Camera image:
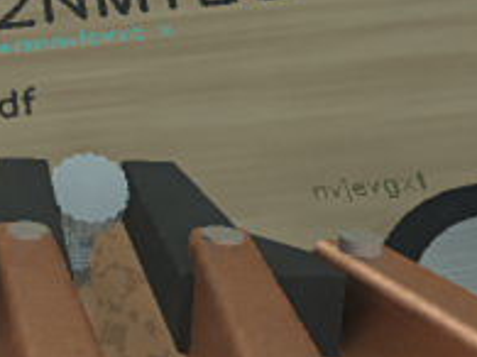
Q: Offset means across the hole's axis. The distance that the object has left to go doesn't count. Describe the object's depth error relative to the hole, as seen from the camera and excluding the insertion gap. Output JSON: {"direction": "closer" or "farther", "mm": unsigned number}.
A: {"direction": "farther", "mm": 1.3}
